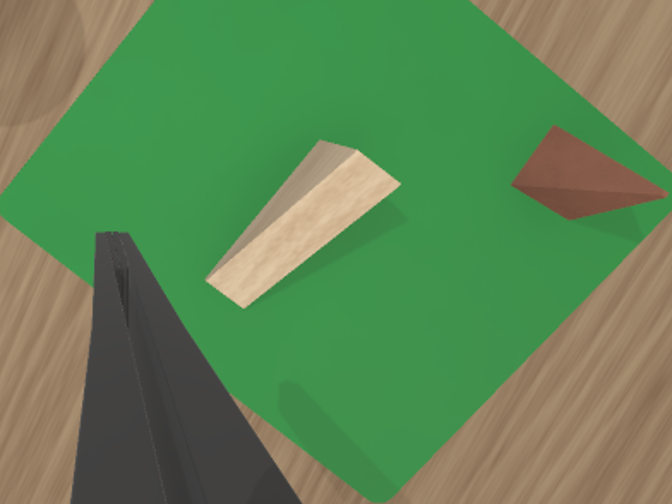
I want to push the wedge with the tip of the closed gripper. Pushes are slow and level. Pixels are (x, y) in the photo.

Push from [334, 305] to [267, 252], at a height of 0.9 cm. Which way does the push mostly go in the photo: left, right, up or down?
left

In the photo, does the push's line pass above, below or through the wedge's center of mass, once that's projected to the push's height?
Below it

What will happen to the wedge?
It slides, and turns clockwise by about 20° (seen from above).
